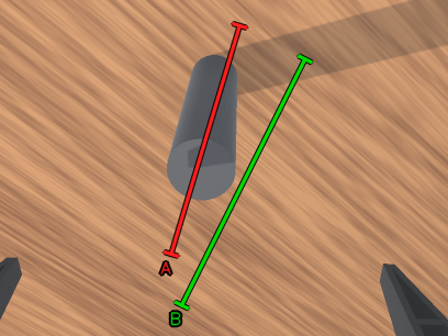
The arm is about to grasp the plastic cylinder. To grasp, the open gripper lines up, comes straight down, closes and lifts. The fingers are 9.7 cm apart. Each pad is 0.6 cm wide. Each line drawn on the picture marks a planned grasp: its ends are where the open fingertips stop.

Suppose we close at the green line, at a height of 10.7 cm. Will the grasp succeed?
No
